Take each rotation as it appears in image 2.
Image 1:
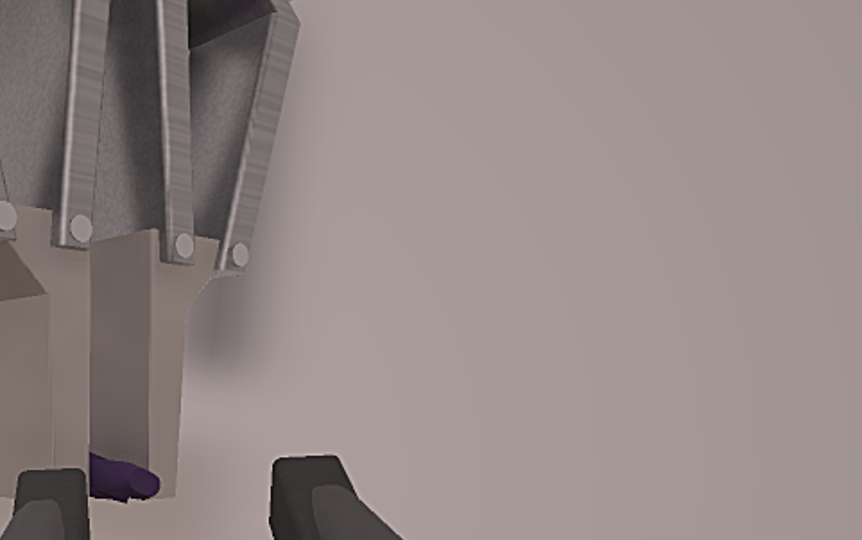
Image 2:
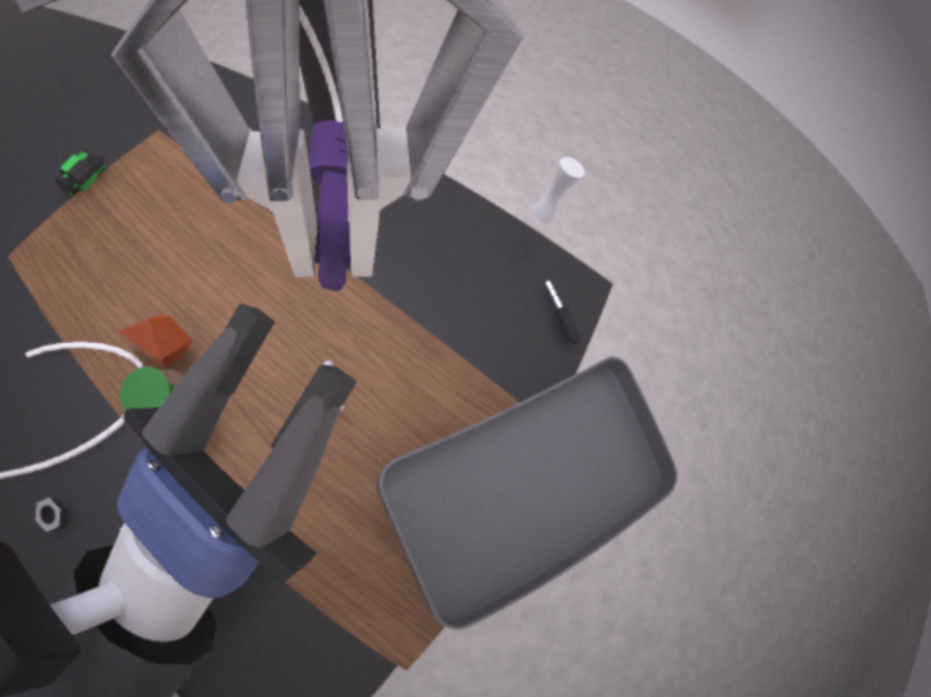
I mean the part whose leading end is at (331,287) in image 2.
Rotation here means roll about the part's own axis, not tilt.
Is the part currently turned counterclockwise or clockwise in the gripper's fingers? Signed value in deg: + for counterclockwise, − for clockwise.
-20.1
